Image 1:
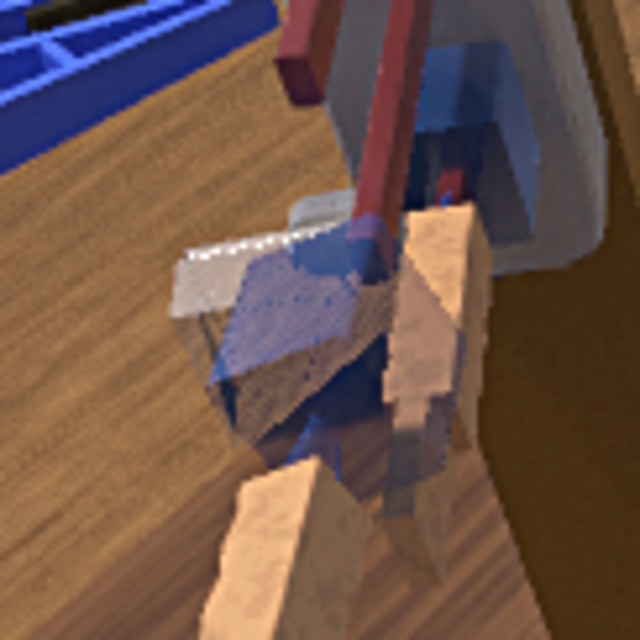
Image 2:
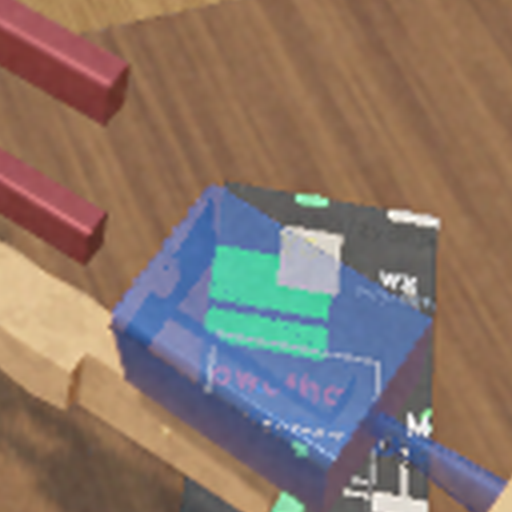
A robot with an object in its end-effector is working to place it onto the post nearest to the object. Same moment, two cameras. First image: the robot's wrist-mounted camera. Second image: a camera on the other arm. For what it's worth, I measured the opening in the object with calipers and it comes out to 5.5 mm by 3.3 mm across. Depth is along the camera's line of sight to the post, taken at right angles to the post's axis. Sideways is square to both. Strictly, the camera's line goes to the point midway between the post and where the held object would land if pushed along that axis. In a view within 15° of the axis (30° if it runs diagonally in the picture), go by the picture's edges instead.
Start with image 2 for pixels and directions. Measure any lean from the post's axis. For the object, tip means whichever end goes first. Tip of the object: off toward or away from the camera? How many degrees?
Away, 2.0°

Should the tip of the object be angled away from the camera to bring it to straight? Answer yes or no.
no

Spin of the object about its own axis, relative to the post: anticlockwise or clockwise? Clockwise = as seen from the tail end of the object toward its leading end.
Anticlockwise

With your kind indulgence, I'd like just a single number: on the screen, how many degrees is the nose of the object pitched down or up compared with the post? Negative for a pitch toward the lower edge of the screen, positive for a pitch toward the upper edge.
+1.9°

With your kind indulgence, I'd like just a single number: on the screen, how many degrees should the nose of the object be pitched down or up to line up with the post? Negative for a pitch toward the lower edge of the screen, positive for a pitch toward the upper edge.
-1.9°

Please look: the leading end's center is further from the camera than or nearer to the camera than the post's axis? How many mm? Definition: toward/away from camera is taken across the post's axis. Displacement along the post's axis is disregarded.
Nearer, 0.1 mm
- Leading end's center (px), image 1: [360, 302]
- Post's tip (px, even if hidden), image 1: [368, 261]
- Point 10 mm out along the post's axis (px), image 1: [357, 324]
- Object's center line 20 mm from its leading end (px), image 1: [325, 437]
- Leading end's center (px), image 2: [166, 283]
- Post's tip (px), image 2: [95, 239]
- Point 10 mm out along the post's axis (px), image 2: [201, 305]
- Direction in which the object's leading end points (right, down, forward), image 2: [-0.77, -0.49, 0.41]
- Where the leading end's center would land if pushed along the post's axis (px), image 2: [95, 239]
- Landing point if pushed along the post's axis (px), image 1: [367, 261]

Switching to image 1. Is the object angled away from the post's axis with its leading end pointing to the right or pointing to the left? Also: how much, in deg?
Right, 2.7°
